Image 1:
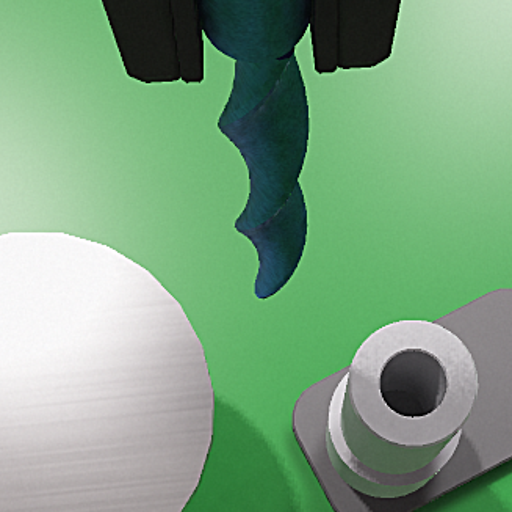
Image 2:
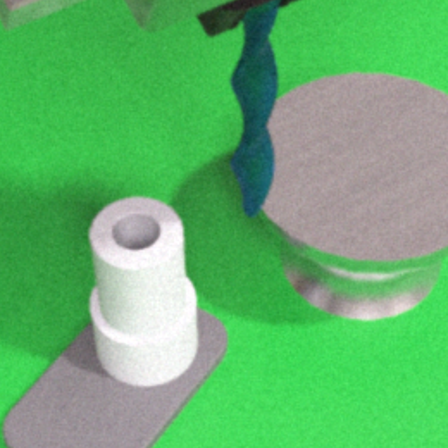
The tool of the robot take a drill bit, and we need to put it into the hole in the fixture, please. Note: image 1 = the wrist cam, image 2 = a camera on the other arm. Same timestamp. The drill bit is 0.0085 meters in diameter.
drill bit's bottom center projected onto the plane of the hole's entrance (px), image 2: (251, 236)
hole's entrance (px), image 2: (136, 230)
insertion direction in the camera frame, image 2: [-0.01, 0.63, 0.78]
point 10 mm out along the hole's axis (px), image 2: (133, 198)
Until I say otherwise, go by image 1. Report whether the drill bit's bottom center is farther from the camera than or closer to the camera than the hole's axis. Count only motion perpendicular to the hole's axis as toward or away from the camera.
farther
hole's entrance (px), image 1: (413, 383)
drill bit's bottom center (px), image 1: (274, 270)
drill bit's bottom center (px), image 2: (251, 201)
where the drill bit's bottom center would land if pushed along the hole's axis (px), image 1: (276, 299)
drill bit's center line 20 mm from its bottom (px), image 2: (253, 129)
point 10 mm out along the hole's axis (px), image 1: (423, 364)
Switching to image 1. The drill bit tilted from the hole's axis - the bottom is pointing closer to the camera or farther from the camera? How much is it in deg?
0°
